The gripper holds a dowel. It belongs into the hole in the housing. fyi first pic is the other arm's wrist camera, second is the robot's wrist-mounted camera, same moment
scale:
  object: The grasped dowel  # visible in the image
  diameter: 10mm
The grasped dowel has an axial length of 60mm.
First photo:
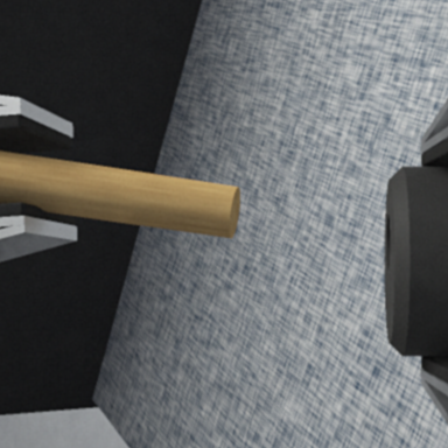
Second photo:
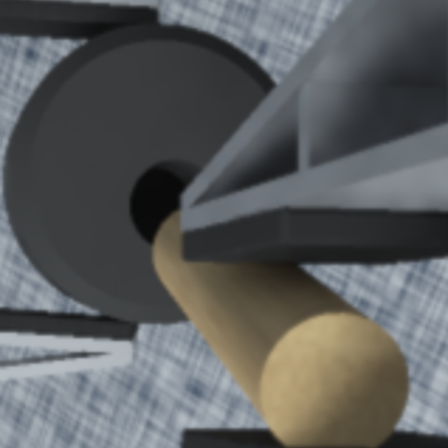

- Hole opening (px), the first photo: (388, 242)
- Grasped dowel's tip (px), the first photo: (235, 212)
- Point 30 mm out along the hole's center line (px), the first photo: (233, 242)
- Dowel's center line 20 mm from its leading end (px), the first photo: (128, 196)
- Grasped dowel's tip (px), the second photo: (201, 252)
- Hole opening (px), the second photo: (175, 206)
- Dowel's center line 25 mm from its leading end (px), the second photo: (243, 294)
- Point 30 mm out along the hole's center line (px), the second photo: (218, 198)
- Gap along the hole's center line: 29.4 mm
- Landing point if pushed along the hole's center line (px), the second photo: (161, 251)
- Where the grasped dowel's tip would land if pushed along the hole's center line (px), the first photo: (388, 213)
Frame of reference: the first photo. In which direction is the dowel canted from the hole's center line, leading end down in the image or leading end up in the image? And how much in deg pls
8.2° down
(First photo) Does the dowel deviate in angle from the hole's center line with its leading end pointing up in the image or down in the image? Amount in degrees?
8.2° down
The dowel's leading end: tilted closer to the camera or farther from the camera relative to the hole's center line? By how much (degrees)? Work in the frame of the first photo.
0.0°
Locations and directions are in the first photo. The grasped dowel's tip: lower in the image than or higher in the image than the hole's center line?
Higher
